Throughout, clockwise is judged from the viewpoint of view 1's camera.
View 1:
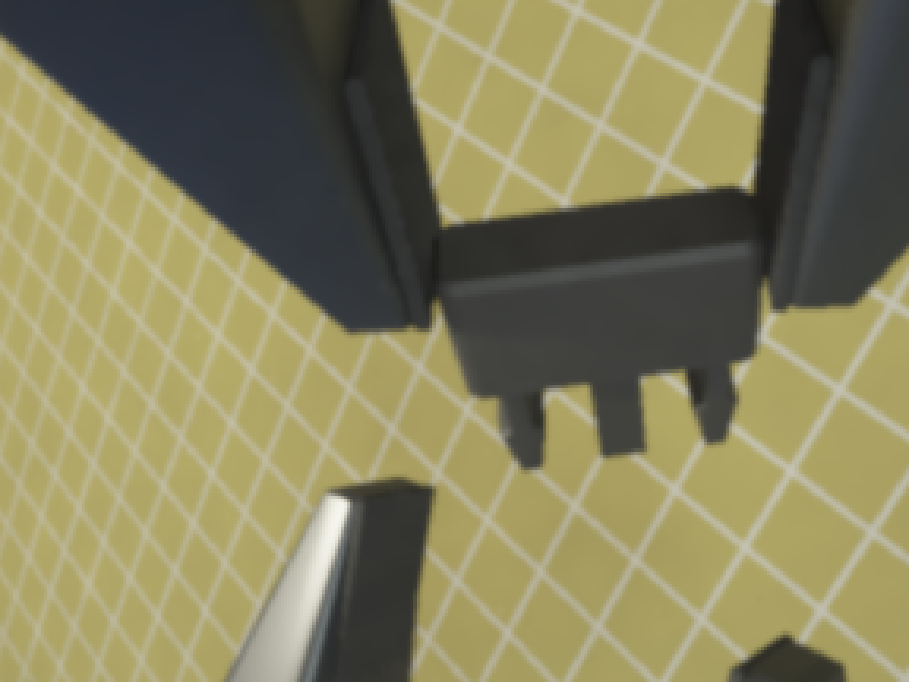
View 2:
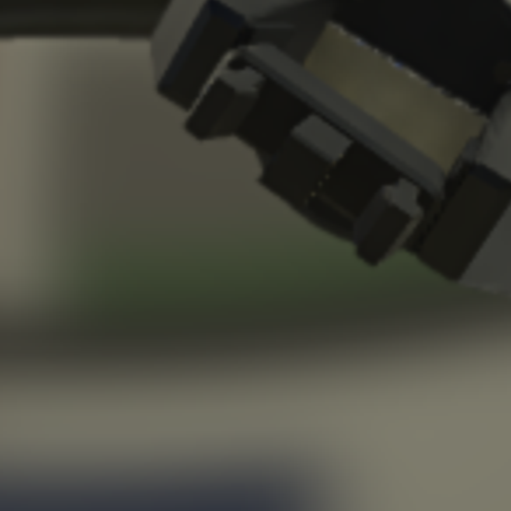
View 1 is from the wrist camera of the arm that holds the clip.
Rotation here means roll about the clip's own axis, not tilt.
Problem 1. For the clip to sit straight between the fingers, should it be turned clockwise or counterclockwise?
Clockwise

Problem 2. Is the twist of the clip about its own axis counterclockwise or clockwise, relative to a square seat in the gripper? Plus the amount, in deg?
Counterclockwise, 4°
